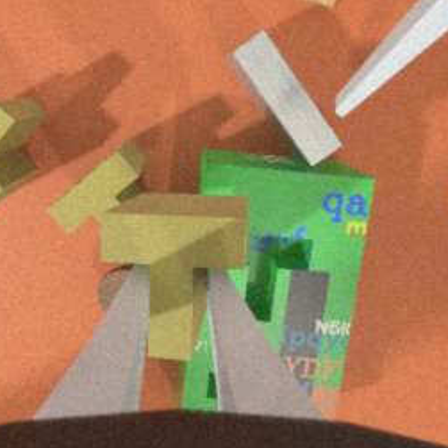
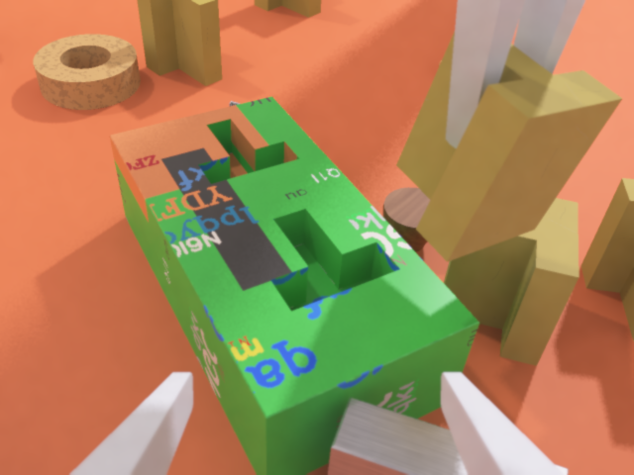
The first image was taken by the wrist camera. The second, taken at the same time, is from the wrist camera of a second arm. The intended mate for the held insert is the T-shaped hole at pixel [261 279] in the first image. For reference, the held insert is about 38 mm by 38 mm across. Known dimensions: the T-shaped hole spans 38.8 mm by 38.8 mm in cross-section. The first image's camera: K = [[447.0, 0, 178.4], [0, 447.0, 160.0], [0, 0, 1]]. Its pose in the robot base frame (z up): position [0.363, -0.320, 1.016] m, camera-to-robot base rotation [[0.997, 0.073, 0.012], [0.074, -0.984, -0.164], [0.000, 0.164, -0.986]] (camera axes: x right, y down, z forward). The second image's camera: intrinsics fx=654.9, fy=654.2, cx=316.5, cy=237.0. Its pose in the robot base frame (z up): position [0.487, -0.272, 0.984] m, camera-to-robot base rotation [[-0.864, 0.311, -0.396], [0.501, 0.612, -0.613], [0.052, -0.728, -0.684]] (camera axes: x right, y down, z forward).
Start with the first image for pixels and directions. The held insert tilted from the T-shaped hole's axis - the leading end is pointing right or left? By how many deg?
7° right
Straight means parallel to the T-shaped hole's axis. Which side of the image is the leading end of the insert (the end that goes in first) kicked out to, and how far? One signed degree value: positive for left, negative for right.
-7°
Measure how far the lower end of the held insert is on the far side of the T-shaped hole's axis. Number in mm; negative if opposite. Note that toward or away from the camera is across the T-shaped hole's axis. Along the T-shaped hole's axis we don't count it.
-31.2
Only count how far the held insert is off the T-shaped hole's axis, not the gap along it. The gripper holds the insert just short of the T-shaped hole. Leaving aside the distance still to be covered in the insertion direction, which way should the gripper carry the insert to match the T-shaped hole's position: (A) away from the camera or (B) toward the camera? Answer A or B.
A
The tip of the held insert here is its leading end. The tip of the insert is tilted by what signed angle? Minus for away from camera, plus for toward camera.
-9°
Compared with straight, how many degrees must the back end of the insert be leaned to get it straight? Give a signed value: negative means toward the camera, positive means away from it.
+9°
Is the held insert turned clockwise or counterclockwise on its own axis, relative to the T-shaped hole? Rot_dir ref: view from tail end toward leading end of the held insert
counterclockwise
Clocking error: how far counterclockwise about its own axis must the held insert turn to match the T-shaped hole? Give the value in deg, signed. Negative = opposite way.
-5
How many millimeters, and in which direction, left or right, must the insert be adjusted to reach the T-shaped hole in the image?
21.7 mm, right
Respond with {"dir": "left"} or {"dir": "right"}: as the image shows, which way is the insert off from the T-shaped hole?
{"dir": "left"}
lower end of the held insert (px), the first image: [194, 246]
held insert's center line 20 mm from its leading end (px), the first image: [186, 261]
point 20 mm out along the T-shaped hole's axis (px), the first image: [271, 301]
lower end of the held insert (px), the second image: [449, 201]
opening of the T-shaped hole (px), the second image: [317, 249]
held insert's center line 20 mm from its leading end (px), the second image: [477, 147]
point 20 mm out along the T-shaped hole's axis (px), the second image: [320, 202]
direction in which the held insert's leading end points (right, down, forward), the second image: [-0.26, 0.70, 0.66]
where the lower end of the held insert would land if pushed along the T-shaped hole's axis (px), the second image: [434, 260]
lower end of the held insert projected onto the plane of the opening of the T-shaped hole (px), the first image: [192, 225]
